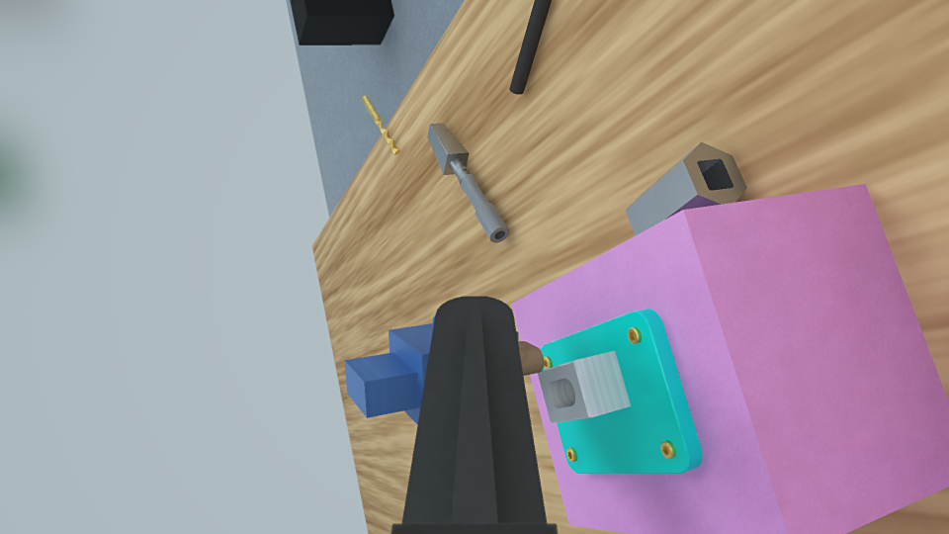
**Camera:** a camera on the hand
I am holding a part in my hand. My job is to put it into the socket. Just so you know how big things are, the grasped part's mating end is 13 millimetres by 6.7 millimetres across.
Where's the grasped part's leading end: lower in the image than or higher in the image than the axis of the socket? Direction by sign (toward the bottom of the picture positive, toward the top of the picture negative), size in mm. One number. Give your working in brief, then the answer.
Tip at (532, 356), socket at (561, 393)
Gap along the axis ≈ 2.2 mm
Pushed straight in, it lands at (539, 354)
Its miss has a component of 43.1 px toward the top of the picture
Scale that way ≈ 3.98 px/mm
Offset = 43.1 / 3.98 = 10.8 mm
Final answer: -10.8
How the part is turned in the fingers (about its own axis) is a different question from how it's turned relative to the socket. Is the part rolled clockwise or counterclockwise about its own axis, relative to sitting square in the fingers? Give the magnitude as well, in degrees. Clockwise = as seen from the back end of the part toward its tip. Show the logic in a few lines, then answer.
Across its tip, its midline runs from (531, 344) to (532, 367)
Square in the fingers, that would run from (533, 345) to (530, 366)
So it's rolled about 17° counterclockwise
Final answer: Counterclockwise, 17°
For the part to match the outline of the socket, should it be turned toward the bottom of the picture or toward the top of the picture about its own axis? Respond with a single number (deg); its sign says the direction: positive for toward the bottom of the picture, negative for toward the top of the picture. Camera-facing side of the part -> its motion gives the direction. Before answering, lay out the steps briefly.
Across its tip, its midline runs from (531, 344) to (532, 367)
Matched to the socket, that would run from (529, 344) to (534, 368)
So it's rolled about 24° toward the bottom of the picture
Final answer: -24
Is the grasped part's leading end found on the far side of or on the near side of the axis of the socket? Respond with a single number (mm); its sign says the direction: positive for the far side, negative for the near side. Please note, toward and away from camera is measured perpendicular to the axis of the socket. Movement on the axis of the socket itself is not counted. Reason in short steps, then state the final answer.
Tip at (532, 356), socket at (561, 393)
Gap along the axis ≈ 2.2 mm
Pushed straight in, it lands at (539, 354)
Its miss has a component of 11.4 px to the far side
Scale that way ≈ 1.89 px/mm
Offset = 11.4 / 1.89 = 6.0 mm
Final answer: 6.0
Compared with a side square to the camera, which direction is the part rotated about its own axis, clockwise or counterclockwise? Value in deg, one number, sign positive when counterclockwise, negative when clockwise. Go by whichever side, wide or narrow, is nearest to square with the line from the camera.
-19
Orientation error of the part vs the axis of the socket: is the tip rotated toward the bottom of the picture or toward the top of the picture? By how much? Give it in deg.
Down, 3°
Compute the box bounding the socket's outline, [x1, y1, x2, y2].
[548, 378, 575, 408]
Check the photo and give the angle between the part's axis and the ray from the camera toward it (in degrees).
63°
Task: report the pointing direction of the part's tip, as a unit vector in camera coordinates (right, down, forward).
[0.91, -0.10, 0.40]
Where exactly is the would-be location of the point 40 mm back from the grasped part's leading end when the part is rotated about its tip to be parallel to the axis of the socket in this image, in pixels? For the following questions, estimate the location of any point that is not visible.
(385, 390)
